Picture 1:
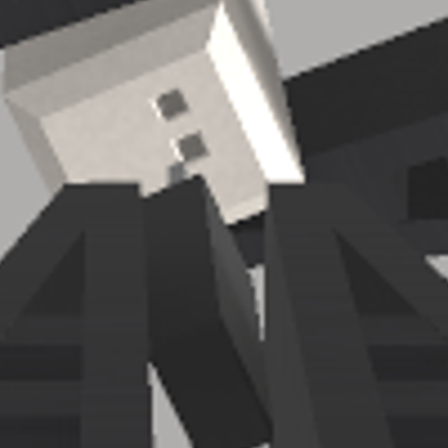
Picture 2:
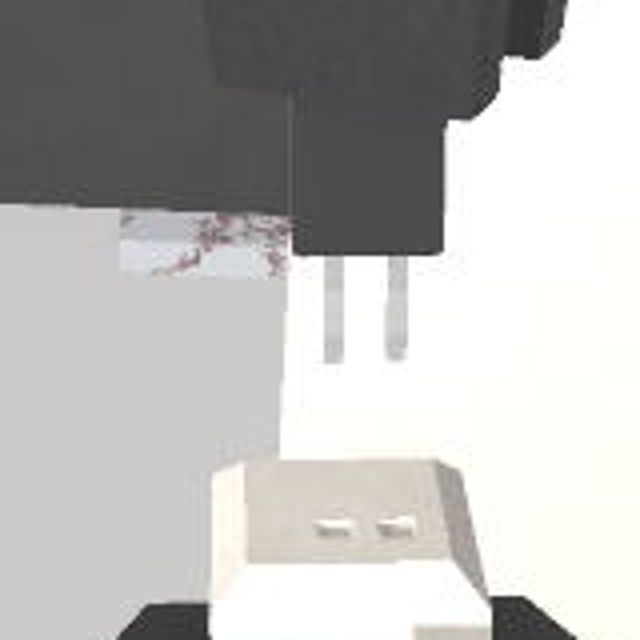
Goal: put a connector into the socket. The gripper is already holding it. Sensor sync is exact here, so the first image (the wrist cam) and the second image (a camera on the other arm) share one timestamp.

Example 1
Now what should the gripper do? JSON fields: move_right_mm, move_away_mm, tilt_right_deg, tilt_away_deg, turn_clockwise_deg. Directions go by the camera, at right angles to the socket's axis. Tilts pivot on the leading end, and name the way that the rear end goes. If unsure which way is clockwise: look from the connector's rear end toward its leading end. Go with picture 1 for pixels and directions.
{"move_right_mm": 0.0, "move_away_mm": -0.1, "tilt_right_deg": 0, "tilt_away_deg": 0, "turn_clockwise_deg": 0}
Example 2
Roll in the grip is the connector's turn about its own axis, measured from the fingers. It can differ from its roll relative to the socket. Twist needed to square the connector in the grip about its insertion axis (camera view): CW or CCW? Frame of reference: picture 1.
CW
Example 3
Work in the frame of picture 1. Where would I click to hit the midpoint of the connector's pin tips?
(188, 193)
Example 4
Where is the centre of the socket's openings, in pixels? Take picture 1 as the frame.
(180, 127)
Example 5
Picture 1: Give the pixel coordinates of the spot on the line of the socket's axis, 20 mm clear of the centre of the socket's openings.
(195, 255)
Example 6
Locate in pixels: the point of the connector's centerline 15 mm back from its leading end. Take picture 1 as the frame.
(200, 299)
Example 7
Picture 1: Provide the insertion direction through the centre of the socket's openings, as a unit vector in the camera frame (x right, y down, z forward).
[-0.02, -0.23, 0.97]
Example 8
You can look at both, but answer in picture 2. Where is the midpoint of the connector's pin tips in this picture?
(364, 358)
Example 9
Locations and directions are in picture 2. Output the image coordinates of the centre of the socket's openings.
(366, 528)
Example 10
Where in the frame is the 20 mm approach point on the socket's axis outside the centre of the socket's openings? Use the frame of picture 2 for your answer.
(368, 198)
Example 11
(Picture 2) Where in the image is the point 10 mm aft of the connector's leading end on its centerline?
(366, 188)
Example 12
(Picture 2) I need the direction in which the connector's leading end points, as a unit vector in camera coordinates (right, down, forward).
[0.01, 0.93, 0.37]
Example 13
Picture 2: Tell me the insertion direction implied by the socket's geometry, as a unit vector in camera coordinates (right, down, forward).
[0.01, 0.93, 0.37]
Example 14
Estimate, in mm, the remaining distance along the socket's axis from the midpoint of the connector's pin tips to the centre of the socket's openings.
10.6 mm
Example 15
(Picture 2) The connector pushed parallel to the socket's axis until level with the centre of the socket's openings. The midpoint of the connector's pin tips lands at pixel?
(363, 528)
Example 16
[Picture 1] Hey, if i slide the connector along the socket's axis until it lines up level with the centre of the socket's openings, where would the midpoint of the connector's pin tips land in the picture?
(181, 129)
